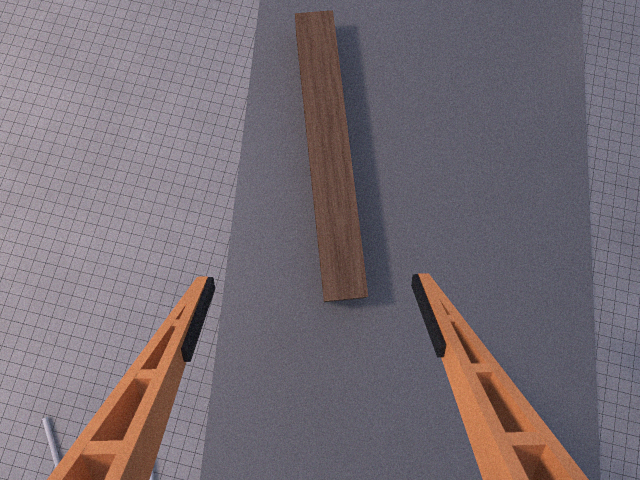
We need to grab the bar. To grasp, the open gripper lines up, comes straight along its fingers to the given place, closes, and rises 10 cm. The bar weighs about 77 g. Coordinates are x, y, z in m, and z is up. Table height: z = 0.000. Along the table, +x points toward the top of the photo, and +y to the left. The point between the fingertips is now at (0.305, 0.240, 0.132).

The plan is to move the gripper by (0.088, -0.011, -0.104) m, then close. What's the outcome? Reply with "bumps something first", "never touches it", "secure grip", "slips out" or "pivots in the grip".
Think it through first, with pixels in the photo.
Open fingertips: (274, 163) and (386, 162)
Their height above the table: 0.027 m
Way in: clear.
Between the pads: nothing. They close 0.005 m short of it.
Answer: never touches it
